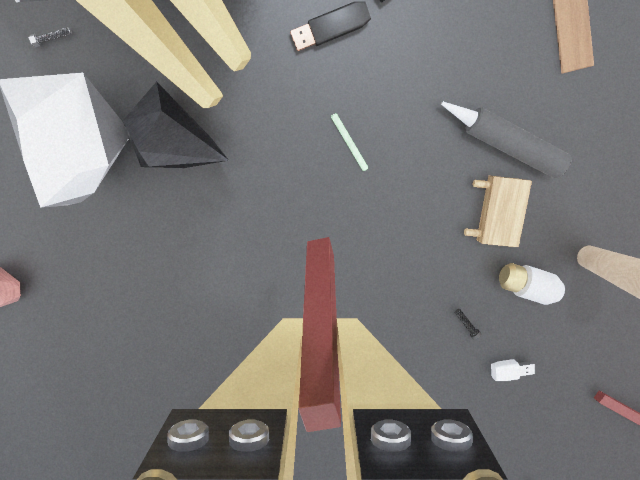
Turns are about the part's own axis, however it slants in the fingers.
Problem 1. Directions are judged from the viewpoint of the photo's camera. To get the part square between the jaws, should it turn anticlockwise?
no
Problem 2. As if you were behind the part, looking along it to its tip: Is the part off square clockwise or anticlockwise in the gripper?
anticlockwise
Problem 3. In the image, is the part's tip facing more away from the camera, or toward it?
away
